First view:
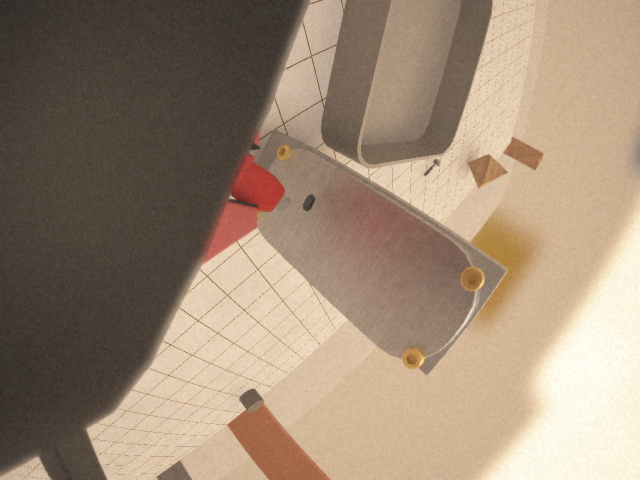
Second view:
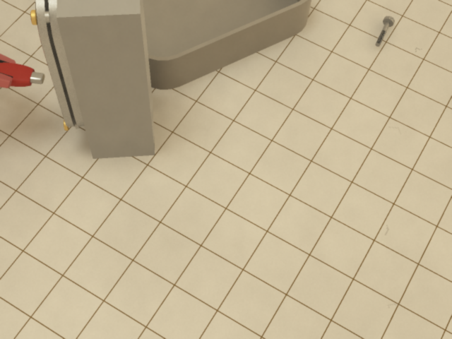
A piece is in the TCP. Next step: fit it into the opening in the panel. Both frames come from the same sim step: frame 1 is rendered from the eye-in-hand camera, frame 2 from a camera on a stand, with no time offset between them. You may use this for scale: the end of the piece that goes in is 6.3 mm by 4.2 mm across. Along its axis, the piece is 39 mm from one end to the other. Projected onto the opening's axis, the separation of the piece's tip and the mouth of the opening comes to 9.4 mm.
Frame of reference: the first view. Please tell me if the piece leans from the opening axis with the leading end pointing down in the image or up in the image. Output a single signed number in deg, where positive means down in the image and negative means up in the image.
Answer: 12
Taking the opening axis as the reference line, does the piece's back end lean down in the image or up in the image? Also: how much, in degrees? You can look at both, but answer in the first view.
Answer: Up, 12°
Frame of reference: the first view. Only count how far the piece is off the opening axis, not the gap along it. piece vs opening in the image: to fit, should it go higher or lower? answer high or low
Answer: high
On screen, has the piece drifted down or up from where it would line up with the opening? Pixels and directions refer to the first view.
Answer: Down
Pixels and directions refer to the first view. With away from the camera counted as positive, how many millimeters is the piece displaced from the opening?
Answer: 2.0 mm
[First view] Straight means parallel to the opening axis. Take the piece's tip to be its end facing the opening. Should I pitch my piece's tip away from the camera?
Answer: No.
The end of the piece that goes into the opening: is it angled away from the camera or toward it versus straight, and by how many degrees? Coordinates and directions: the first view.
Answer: Away from the camera, 5°
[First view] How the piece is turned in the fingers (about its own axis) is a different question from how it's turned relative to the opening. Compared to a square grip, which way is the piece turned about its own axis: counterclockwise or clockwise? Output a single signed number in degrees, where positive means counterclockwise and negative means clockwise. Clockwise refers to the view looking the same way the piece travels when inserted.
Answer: -33
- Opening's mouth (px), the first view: (308, 202)
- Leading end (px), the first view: (284, 204)
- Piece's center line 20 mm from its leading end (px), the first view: (246, 181)
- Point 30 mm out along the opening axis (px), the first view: (243, 185)
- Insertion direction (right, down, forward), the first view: [0.58, 0.09, 0.81]
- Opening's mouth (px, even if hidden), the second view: (61, 71)
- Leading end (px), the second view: (43, 78)
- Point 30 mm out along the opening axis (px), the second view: (2, 74)
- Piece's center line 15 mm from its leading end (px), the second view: (14, 75)
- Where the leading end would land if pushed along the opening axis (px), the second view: (61, 77)
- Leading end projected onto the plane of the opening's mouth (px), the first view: (302, 209)
